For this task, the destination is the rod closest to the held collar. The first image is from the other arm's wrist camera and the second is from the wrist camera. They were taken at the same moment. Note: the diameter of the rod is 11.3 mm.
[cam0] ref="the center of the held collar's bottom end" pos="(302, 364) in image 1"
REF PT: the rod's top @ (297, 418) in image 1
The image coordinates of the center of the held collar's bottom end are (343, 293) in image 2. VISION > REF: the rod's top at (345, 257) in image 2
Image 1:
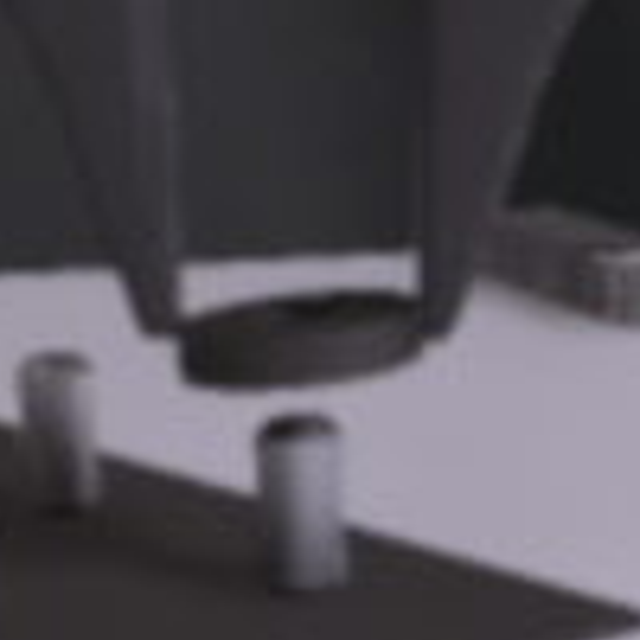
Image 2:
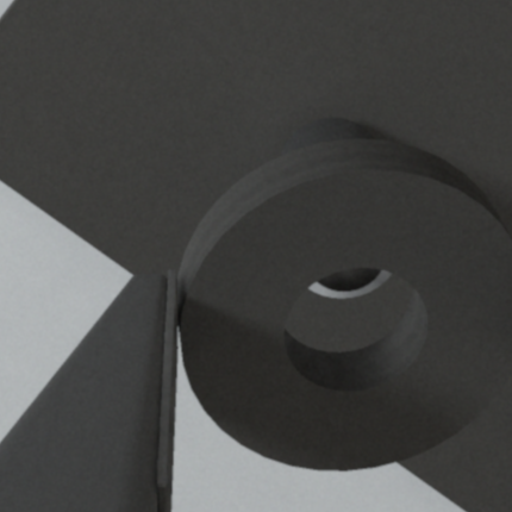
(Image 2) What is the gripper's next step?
Swing the held collar's tail end 5° left, pivoting on its leading end. Shift the held collar 1 mm right. Then push it straight on.
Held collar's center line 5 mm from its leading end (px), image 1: (298, 326)
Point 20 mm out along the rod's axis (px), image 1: (294, 263)
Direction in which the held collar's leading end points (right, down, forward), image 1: [0.13, 0.95, 0.28]
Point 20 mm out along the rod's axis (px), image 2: (364, 370)
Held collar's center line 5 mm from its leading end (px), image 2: (352, 321)
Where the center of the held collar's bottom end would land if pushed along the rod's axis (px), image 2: (338, 257)
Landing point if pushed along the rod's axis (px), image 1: (303, 418)
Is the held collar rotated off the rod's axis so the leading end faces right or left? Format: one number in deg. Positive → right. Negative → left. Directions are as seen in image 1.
5
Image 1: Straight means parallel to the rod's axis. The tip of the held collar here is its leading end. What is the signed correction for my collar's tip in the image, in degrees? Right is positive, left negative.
-5°
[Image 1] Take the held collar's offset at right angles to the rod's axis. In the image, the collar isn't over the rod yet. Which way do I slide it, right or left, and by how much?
Left, 1 mm
